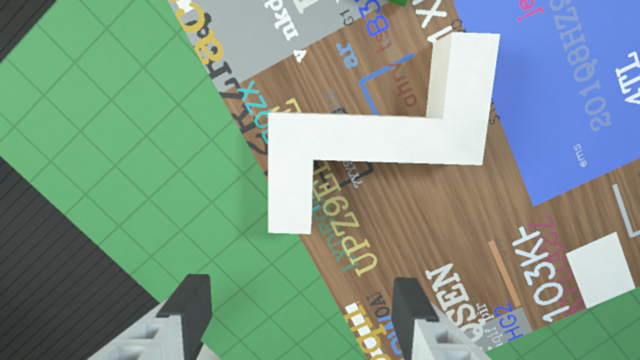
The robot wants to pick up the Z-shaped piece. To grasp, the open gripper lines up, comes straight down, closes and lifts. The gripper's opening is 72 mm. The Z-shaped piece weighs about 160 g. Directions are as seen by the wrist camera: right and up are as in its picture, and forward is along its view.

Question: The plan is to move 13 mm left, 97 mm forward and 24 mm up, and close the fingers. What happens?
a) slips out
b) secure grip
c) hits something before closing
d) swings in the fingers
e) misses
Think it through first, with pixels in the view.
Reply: Open fingertips: (236, 212) and (342, 214)
Their height above the table: 7 mm
Way in: clear.
The fingers overlap it by 25 mm from their tips.
Width at the pads: 25 mm
Once gripped, the pads press on it head-on.
Weight: about 160 g
Center of mass: (372, 136), 74 mm horizontally from the middle of where it's gripped
The pads can hold that.
Answer: b
